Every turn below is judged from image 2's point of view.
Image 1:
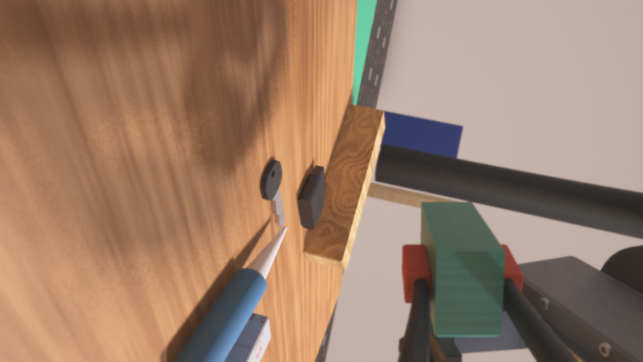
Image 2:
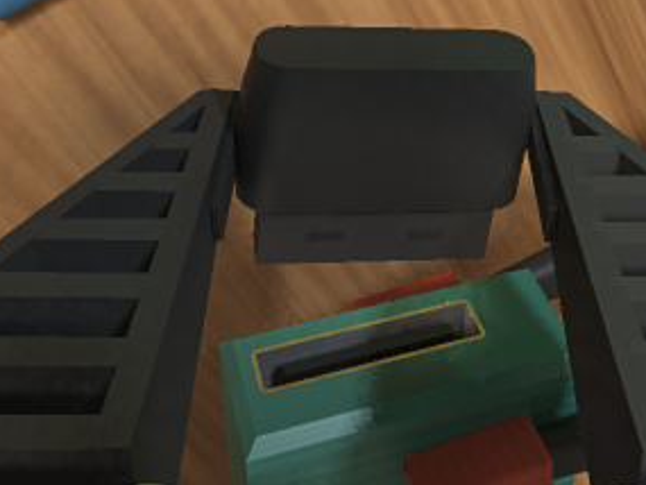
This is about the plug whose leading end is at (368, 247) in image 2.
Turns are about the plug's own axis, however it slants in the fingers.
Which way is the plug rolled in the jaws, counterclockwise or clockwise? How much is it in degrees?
9° counterclockwise
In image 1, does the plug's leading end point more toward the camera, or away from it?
toward
